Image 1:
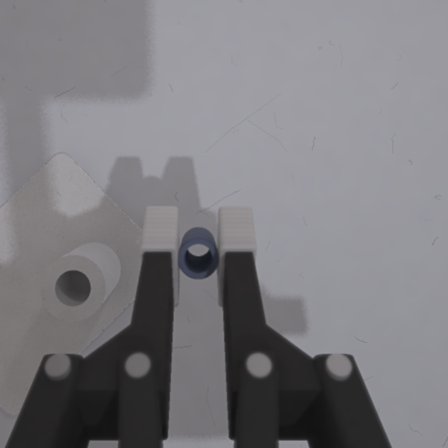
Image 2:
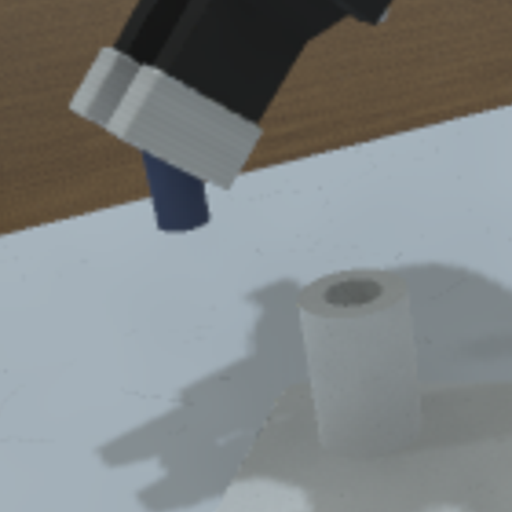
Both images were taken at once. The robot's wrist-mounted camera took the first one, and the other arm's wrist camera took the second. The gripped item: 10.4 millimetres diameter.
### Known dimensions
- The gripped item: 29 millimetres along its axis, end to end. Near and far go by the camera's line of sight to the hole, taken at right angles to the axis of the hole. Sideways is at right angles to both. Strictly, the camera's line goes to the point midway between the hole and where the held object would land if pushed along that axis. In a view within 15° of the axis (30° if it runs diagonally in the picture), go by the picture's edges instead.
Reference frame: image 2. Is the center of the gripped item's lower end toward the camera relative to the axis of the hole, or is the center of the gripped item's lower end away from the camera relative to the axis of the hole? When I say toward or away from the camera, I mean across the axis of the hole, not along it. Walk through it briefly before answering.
Image 2: leading end at [184, 222], hole at [353, 292]
Image 1: leading end at [198, 244], hole at [72, 288]
Let g be the gap along the axis, d the offset away from image 2's camera, and s the offset to the right in image 2
s ≈ -29.6 mm
In image 2 it looks 19.2 mm out along the axis: 0.9 g + 0.44 d + 0.03 s = 19.2
In image 1 it looks 15.1 mm across the axis (down is positive): 0.9 d + 0.43 s = 15.1
Solving: g = 7.2 mm, d = 30.9 mm
Answer: Away
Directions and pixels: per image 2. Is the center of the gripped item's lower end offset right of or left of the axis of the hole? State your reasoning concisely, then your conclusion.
Leading end at [184, 222], hole at [353, 292]
Gap along the axis ≈ 7.4 mm
Pushed straight in, it lands at [190, 254]
Its miss has a component of 153.4 px left
Scale that way ≈ 5.19 px/mm
Offset = 153.4 / 5.19 = 29.6 mm
Answer: Left
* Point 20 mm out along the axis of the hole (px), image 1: [55, 303]
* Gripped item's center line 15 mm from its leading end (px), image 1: [198, 251]
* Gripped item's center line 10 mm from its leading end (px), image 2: [175, 177]
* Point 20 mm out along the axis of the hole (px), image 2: [340, 197]
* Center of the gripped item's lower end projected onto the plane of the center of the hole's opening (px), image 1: [198, 241]
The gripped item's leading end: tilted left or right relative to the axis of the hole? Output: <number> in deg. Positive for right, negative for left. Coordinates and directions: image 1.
0
